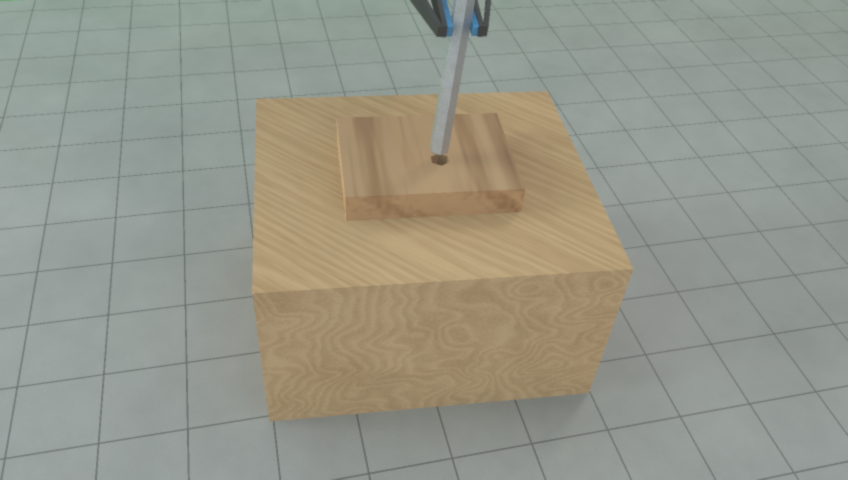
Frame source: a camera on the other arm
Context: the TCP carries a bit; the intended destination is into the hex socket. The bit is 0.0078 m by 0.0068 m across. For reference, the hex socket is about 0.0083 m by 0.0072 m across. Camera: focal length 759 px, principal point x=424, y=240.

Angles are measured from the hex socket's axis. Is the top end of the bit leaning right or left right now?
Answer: Right
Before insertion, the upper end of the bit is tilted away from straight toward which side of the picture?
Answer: Right
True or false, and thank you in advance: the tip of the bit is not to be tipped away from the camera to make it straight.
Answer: False
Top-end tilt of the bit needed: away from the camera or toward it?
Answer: The top end needs tilting 8° toward the camera.
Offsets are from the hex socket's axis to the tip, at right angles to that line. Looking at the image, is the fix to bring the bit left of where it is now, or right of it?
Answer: The fix is to bring it right.
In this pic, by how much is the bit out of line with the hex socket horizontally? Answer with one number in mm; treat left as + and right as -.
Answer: +0.9 mm
